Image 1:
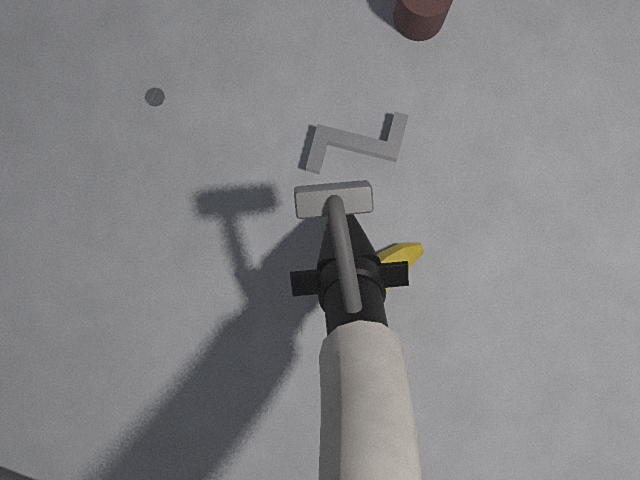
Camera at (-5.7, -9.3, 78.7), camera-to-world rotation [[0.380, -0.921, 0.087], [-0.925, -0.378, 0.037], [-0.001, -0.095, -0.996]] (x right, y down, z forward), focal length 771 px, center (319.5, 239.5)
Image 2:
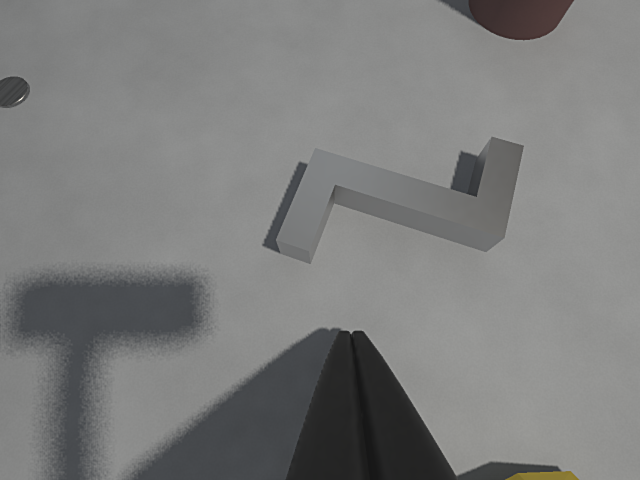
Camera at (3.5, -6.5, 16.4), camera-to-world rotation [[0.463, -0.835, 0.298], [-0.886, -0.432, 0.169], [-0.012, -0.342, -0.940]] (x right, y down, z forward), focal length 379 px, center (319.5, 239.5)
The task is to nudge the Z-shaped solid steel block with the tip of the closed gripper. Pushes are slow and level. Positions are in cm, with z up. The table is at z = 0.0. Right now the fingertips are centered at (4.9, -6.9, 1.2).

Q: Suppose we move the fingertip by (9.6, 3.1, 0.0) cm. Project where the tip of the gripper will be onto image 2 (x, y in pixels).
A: (380, 131)

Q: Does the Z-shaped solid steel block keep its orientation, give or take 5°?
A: No

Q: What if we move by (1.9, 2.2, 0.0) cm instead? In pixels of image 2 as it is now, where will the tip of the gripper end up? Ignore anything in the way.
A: (322, 280)
